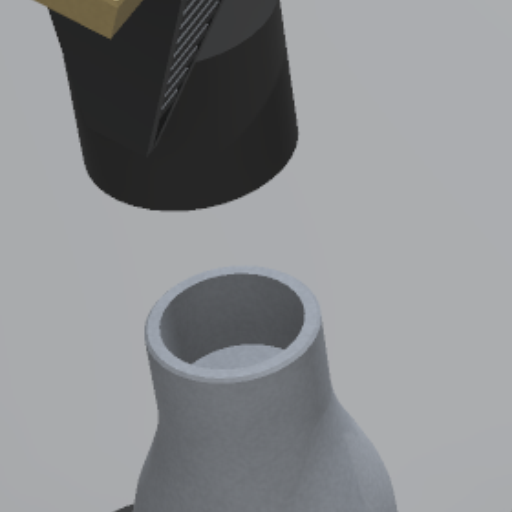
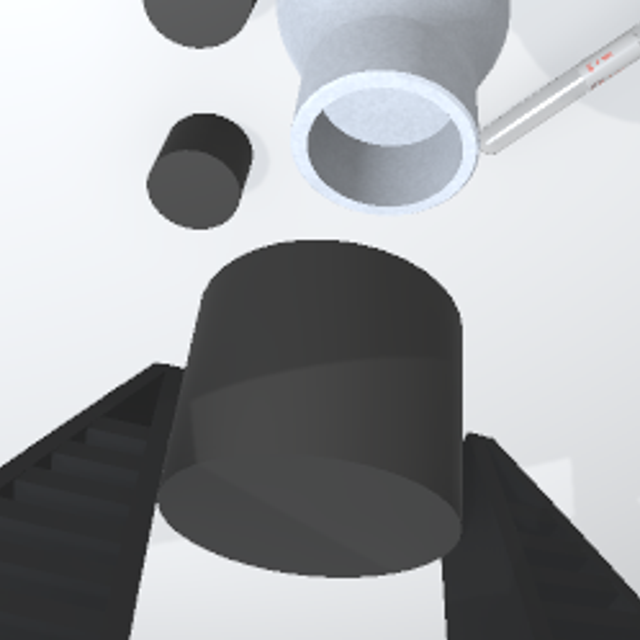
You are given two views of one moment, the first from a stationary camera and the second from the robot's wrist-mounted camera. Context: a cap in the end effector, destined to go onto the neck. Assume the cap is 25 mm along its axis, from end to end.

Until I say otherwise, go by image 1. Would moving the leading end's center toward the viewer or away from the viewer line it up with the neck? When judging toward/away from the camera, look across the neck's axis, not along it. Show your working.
Image 1: leading end at [190, 144], neck at [231, 320]
Image 2: leading end at [330, 329], neck at [384, 150]
Let g be the gap along the axis, d the offset away from image 1's camera, and s the offset to the right in image 1
s ≈ -1.7 mm
In image 1 it looks 25.5 mm out along the axis: 0.76 g + 0.65 d = 25.5
In image 2 it looks -4.9 mm across the axis (right is positive): -0.96 d - 0.29 s = -4.9
Solving: g = 28.7 mm, d = 5.6 mm
=> toward
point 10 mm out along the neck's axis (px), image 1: [223, 268]
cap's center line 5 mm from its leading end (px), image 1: [186, 116]
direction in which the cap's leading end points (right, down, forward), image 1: [0.17, 0.79, 0.59]
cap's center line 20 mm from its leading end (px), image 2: [312, 484]
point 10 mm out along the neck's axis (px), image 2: [381, 200]
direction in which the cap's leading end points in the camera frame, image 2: [0.10, -0.85, 0.52]
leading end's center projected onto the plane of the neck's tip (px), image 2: [348, 166]
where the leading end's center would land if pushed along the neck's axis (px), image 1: [216, 297]
